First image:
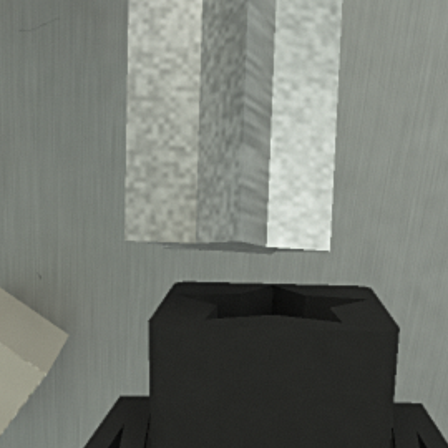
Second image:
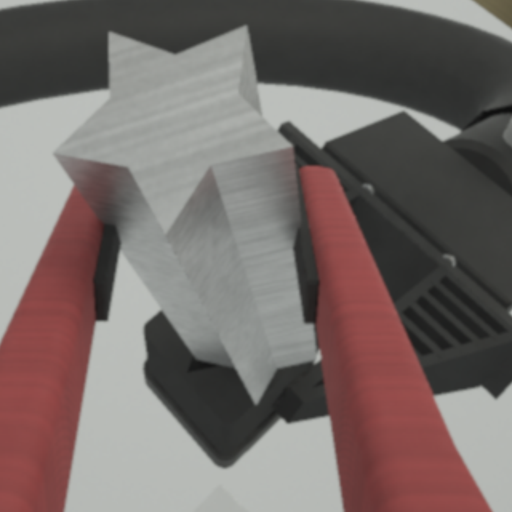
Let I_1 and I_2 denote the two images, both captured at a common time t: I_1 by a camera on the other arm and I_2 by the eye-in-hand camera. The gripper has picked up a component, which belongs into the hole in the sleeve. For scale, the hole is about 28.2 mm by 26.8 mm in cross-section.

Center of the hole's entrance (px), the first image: (273, 303)
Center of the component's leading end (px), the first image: (225, 247)
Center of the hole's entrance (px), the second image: (233, 330)
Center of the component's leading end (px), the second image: (256, 339)
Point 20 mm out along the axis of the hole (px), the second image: (236, 298)
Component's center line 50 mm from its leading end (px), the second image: (232, 275)
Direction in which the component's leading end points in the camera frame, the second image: [0.13, 0.47, 0.87]
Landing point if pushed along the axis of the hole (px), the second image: (254, 350)
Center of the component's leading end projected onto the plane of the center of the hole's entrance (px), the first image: (225, 302)
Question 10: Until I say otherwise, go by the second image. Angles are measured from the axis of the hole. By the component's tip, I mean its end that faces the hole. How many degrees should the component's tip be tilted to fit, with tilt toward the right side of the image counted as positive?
-7°
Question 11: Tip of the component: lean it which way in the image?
Left
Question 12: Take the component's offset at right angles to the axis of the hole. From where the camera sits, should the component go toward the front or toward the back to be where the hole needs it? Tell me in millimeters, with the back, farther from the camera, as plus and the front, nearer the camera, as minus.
+3.9 mm
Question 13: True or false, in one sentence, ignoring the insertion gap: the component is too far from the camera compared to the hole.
False, it is not too far from the camera.
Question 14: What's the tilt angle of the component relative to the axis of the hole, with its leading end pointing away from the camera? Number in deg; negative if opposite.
8
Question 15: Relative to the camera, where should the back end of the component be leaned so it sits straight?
Away from the camera
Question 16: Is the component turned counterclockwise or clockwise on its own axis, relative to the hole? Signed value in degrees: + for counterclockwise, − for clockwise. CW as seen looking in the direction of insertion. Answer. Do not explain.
-27
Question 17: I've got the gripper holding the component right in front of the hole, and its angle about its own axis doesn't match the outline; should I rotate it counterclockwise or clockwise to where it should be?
Rotate it 27° counterclockwise.
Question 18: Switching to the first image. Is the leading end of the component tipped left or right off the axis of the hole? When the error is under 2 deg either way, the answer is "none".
none
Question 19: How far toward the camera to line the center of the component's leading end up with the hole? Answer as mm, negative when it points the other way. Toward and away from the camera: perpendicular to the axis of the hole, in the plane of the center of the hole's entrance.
-0.3
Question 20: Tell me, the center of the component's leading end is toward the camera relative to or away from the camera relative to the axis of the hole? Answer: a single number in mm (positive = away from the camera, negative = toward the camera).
-0.3
